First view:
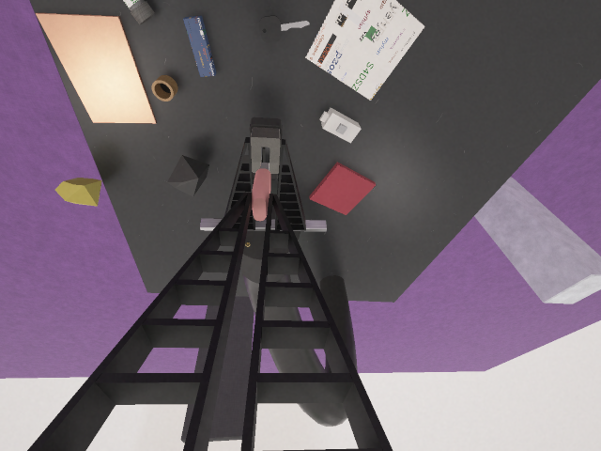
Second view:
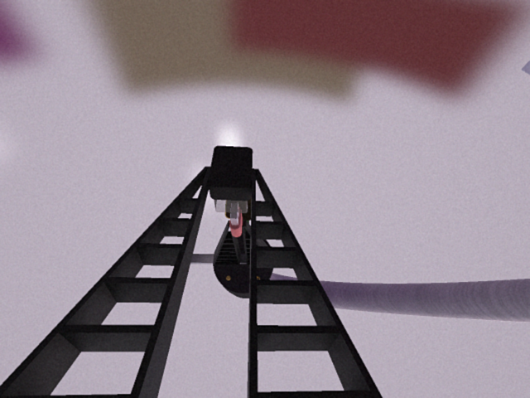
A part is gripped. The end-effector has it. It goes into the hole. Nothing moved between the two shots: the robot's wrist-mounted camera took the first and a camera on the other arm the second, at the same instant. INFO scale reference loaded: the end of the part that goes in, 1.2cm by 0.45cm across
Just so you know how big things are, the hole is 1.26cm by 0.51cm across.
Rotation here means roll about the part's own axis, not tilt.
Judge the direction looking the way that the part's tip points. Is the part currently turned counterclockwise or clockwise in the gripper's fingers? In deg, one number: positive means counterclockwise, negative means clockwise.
0
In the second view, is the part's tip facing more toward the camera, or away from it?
Toward
